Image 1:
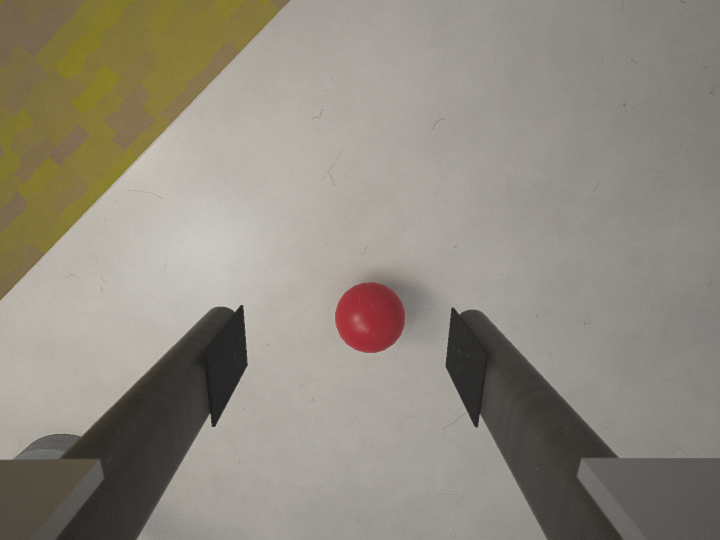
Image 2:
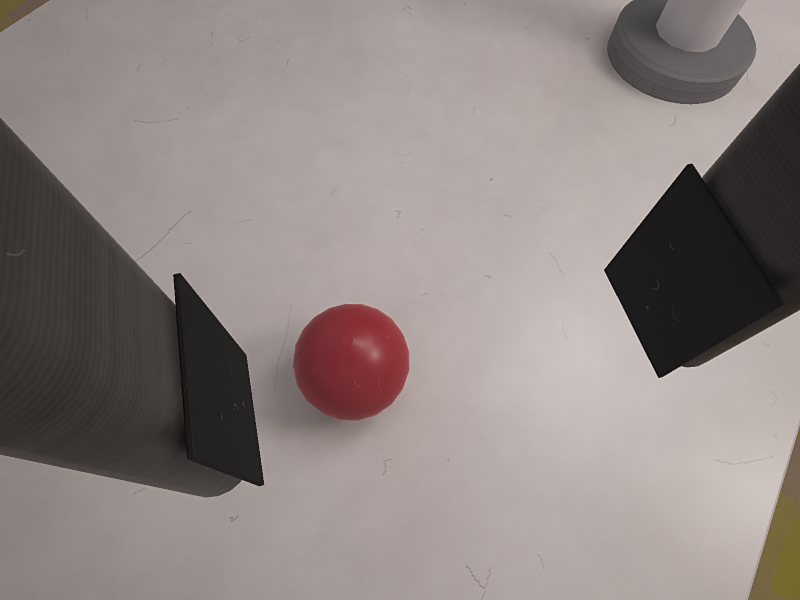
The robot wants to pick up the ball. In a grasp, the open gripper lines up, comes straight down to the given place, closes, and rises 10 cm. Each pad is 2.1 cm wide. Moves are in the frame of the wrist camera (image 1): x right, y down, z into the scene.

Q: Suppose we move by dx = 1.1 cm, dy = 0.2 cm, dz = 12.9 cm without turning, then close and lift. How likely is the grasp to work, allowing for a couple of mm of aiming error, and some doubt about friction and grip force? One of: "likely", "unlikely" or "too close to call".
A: likely

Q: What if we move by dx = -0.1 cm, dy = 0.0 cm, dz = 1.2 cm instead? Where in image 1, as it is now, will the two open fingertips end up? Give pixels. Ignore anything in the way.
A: [254, 329] and [437, 331]

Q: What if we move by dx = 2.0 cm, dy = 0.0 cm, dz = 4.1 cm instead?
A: [322, 317] and [469, 319]

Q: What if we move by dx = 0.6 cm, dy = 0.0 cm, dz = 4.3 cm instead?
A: [291, 316] and [436, 318]
